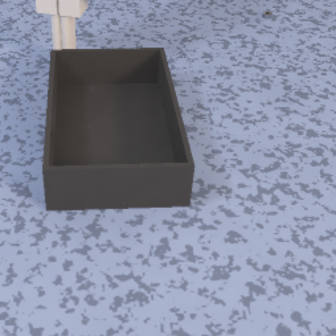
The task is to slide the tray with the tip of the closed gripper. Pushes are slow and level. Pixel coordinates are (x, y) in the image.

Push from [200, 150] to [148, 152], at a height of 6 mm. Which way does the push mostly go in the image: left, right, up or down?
left

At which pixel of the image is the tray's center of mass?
[112, 125]

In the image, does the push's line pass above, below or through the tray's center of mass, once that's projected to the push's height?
Below it

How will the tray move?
It slides, and turns clockwise by about 15° (seen from above).
